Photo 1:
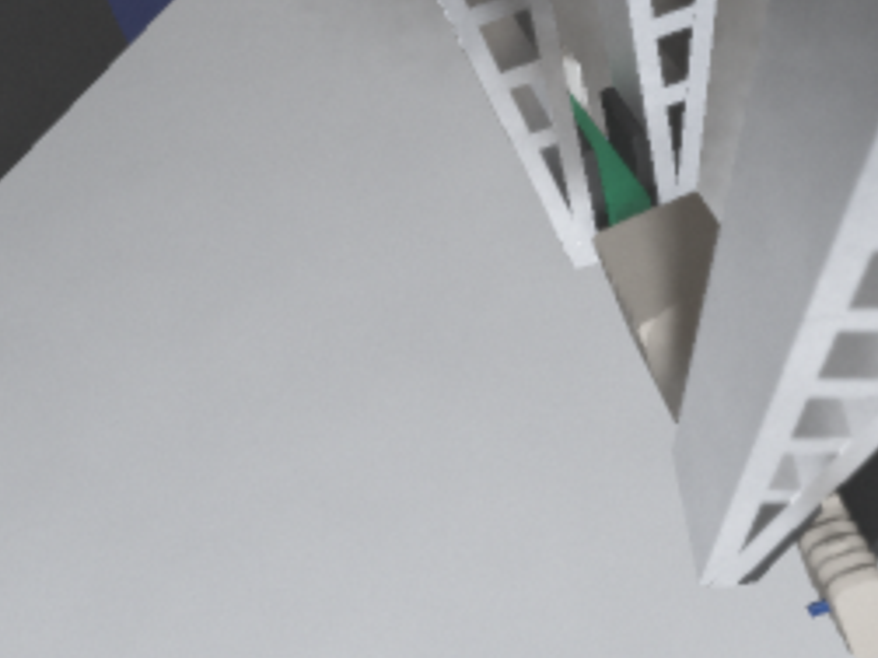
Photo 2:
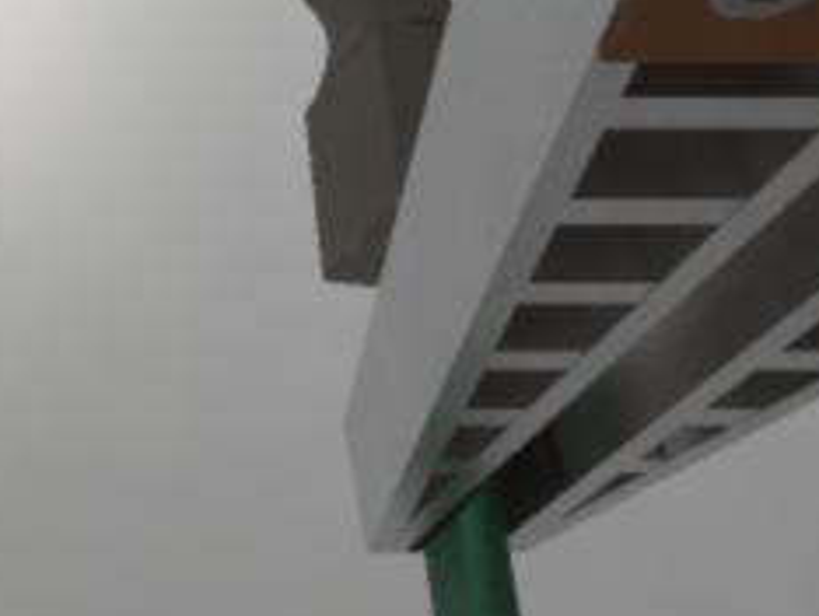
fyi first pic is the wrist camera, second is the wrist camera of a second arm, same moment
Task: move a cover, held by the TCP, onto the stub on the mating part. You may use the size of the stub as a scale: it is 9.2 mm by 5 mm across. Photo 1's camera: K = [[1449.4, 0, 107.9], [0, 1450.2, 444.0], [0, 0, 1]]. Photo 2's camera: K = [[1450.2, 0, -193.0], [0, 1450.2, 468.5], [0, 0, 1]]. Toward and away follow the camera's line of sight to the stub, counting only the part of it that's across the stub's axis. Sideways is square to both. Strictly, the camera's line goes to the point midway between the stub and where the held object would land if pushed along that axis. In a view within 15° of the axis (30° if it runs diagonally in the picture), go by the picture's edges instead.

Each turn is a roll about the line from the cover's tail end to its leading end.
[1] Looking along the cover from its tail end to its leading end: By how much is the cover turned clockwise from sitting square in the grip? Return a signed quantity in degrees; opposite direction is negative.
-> -28

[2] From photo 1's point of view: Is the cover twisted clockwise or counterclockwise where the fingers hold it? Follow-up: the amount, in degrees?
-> 28° counterclockwise

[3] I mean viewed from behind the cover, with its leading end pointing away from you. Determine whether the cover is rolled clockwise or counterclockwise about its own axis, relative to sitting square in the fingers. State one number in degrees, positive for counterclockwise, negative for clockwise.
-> +28
